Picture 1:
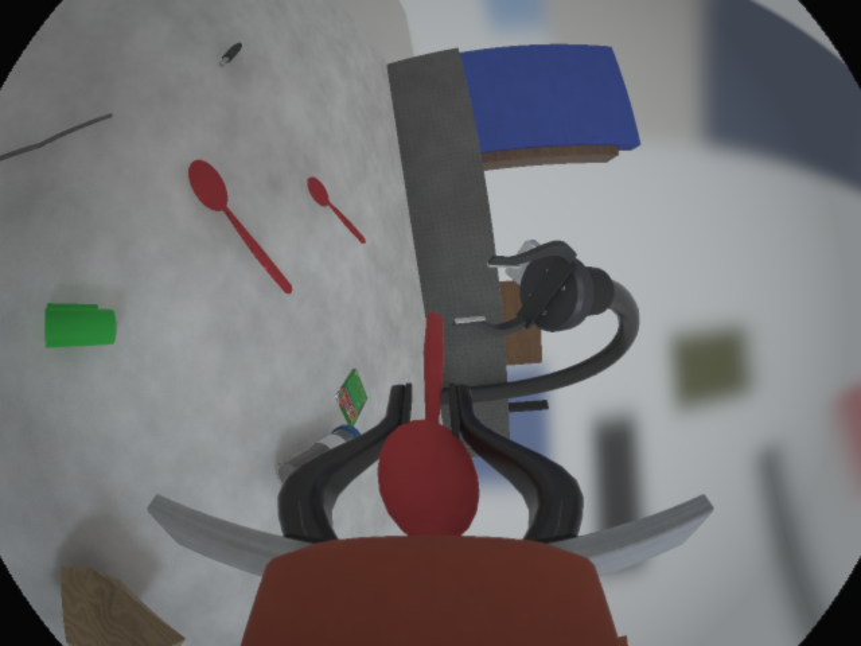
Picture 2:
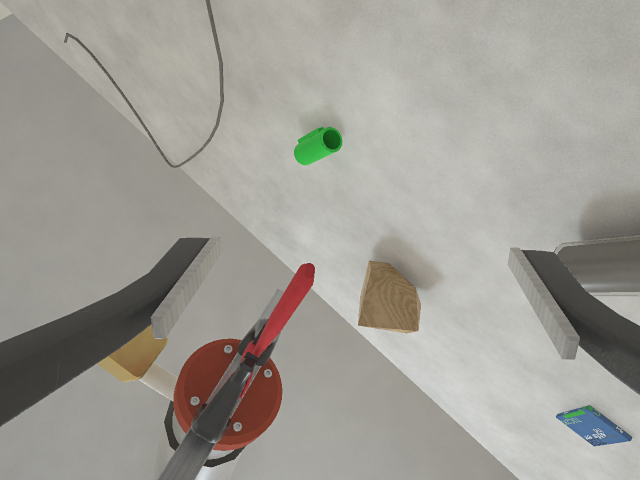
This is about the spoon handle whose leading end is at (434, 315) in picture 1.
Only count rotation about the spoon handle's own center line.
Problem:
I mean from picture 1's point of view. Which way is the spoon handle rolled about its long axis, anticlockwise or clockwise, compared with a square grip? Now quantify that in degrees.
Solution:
20.8° clockwise
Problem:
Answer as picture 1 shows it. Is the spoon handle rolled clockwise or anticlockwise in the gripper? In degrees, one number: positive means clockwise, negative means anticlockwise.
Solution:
20.8
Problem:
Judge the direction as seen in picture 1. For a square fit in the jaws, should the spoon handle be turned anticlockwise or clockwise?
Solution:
Anticlockwise
